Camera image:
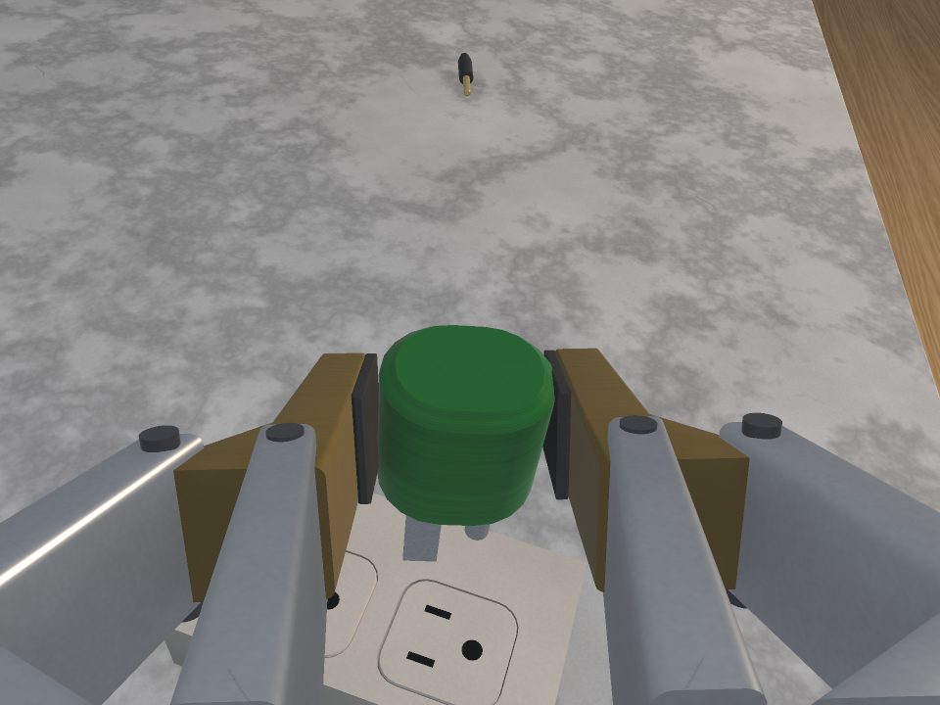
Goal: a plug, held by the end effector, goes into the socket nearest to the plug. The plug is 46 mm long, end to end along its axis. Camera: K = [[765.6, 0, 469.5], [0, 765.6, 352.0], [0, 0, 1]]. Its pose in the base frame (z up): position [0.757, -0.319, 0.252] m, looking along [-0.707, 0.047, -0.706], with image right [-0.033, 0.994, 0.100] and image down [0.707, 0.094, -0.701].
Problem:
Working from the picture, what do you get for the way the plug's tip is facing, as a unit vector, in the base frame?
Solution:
[0.00, 0.00, -1.00]
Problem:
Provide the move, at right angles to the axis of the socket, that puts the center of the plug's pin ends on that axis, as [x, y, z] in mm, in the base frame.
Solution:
[-1.0, 4.7, 0.0]
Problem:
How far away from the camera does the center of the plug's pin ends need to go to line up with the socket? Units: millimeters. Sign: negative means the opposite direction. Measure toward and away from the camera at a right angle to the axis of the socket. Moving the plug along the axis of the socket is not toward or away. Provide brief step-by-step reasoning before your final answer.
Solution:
Tip at (446, 530), socket at (449, 642)
Gap along the axis ≈ 51.9 mm
Pushed straight in, it lands at (429, 644)
Its miss has a component of 6.0 px nearer to the camera
Scale that way ≈ 4.0 px/mm
Offset = 6.0 / 4.0 = 1.5 mm
Answer: 1.5
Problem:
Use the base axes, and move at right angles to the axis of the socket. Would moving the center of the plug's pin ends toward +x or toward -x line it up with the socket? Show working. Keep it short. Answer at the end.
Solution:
Move to the right ≈ 4.6 mm, along [0.10, 1.00, 0.00]
Move further from the camera ≈ 1.5 mm, along [-1.00, 0.10, 0.00]
x: 4.6 × 0.1 + 1.5 × -1.0 = -1.0 mm
Answer: -x
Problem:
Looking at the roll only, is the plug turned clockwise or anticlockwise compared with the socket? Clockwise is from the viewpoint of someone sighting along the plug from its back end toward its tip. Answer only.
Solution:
anticlockwise
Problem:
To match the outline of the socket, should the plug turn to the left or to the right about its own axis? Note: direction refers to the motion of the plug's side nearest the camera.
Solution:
left
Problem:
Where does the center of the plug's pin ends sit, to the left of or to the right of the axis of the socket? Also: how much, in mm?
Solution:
left, 4.6 mm
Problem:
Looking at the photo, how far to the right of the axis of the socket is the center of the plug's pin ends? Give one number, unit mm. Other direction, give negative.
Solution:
-4.6
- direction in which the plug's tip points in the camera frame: [-0.10, 0.70, 0.71]
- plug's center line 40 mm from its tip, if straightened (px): (466, 394)
